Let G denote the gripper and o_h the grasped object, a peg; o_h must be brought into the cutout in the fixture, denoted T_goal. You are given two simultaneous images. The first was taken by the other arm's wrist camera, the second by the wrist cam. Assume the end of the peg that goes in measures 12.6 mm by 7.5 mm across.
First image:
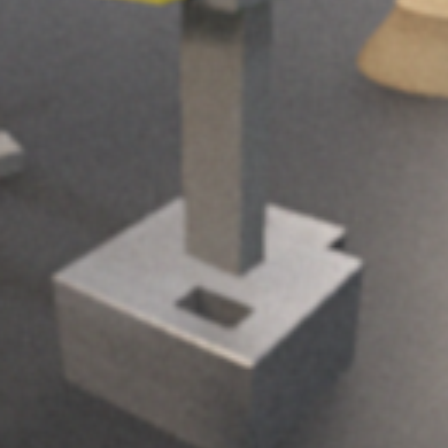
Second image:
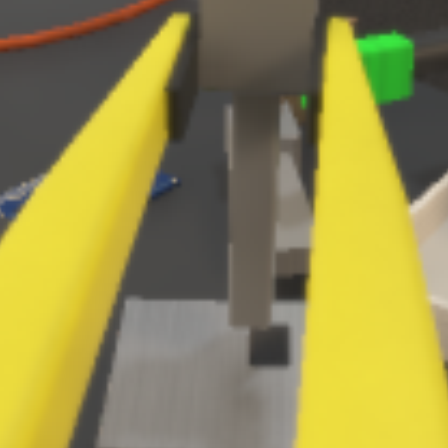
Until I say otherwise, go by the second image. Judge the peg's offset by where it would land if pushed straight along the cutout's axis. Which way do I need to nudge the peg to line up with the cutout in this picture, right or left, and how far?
Right, 3.4 mm
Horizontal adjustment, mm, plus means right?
3.4 mm
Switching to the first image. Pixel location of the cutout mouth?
[214, 307]
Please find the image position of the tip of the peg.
[224, 256]
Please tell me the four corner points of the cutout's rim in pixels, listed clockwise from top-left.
[170, 305], [197, 284], [258, 309], [231, 331]
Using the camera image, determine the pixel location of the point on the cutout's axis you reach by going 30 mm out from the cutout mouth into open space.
[213, 151]
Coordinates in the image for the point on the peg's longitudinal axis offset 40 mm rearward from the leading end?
[225, 35]
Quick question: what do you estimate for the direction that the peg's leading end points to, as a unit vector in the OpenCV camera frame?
[-0.03, 0.89, 0.46]
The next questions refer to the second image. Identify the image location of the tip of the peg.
[251, 308]
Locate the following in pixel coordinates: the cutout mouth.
[269, 345]
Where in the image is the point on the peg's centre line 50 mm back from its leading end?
[258, 56]
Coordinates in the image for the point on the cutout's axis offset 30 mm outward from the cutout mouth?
[271, 209]
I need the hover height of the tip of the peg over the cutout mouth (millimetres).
8.6 mm
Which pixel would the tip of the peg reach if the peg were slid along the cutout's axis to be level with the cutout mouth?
[251, 345]
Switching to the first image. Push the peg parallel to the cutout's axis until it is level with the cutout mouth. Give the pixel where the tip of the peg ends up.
[224, 298]
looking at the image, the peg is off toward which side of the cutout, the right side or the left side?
the right side
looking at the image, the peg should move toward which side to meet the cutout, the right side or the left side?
the left side
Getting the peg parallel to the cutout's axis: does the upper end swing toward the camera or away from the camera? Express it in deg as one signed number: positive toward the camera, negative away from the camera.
-1
